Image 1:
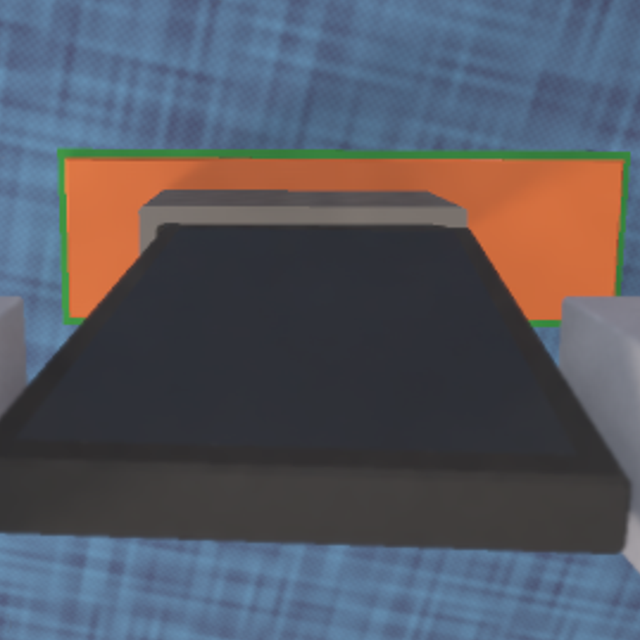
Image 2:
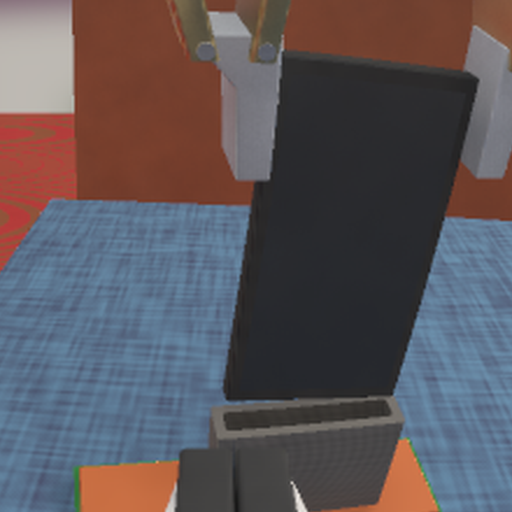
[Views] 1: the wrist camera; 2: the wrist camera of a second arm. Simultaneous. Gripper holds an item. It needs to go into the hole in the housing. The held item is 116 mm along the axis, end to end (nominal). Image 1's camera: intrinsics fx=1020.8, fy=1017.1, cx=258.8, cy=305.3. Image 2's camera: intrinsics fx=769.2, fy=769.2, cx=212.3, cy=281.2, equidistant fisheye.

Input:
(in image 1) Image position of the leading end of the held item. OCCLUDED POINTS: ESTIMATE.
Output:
(316, 244)
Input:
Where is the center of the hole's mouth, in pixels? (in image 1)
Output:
(302, 245)
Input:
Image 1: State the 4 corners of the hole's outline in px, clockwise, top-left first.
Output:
(156, 223), (450, 224), (448, 266), (156, 265)
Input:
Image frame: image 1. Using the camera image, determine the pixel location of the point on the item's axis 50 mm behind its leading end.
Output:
(308, 311)
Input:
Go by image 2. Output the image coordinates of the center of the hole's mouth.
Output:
(309, 414)
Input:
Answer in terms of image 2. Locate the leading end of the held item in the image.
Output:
(309, 393)
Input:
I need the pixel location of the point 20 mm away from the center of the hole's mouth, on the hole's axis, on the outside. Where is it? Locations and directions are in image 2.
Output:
(317, 374)
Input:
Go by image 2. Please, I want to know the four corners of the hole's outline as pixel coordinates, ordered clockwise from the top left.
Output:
(221, 412), (386, 398), (393, 415), (226, 431)
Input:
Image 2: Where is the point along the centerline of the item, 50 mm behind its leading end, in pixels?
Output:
(338, 268)
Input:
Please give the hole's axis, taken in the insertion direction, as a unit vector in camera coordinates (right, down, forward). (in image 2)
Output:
[-0.06, 0.81, 0.58]
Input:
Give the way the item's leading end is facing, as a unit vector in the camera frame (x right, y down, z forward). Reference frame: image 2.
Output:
[-0.12, 0.86, 0.50]
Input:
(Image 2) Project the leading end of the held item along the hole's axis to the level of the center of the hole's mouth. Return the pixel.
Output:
(305, 418)
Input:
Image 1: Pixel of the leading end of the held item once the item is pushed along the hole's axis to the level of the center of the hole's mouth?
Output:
(312, 236)
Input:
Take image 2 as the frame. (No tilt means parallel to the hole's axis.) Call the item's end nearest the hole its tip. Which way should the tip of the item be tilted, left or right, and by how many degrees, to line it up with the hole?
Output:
Right, 2 degrees
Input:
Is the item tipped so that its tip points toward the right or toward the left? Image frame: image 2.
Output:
Its tip points toward the left.
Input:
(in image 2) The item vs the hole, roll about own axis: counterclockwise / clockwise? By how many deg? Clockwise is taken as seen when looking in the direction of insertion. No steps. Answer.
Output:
0°
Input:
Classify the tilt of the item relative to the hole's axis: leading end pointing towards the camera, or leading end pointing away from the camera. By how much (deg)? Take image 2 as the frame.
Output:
Towards, 6°
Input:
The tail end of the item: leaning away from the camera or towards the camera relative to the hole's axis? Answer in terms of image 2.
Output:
Away
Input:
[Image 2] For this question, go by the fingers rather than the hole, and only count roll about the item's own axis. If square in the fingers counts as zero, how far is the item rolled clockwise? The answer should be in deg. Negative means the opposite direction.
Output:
0
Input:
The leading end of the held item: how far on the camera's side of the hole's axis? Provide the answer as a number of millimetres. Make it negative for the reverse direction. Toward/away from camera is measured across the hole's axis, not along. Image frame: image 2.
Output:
+2.5
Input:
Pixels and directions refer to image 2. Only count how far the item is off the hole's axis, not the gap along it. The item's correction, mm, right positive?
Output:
1.3 mm
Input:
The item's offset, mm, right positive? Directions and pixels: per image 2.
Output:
-1.3 mm
